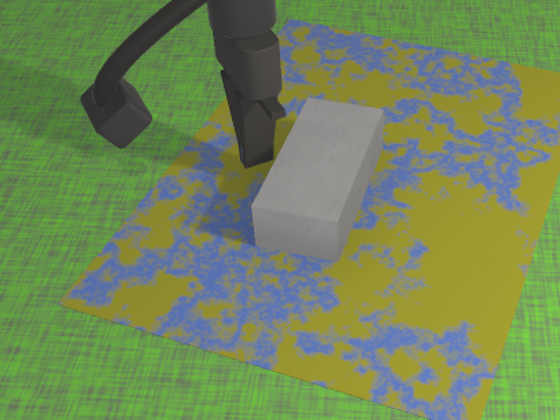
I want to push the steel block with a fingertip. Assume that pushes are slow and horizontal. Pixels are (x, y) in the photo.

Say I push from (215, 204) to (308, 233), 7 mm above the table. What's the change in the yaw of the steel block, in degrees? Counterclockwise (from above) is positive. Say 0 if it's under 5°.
33

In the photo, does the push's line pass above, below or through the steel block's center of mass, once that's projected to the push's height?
Below it

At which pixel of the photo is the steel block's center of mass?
(322, 174)

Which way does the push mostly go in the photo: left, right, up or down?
right
